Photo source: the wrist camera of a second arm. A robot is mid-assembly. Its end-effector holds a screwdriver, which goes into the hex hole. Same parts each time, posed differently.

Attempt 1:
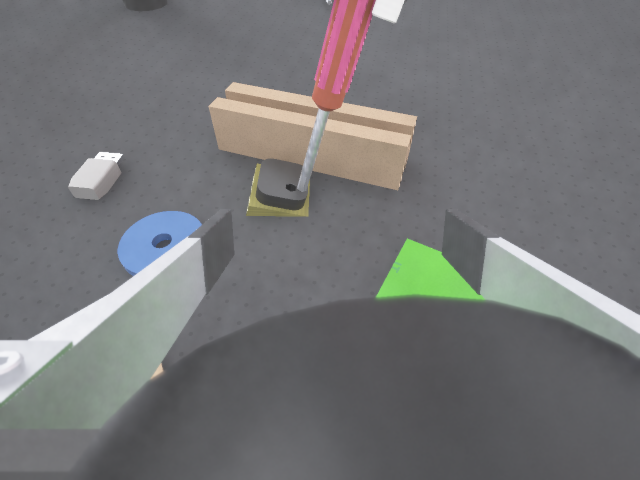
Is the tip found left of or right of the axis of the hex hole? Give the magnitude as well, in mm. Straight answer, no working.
5.4 mm right
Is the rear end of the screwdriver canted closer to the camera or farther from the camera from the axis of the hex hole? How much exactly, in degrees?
4° farther

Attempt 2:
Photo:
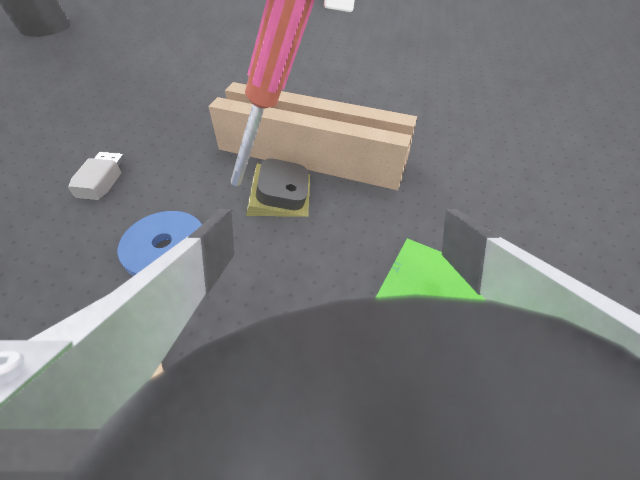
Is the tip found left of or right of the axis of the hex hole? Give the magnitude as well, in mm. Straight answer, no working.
27.6 mm left
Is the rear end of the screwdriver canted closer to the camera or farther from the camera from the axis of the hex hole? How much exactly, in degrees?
0°
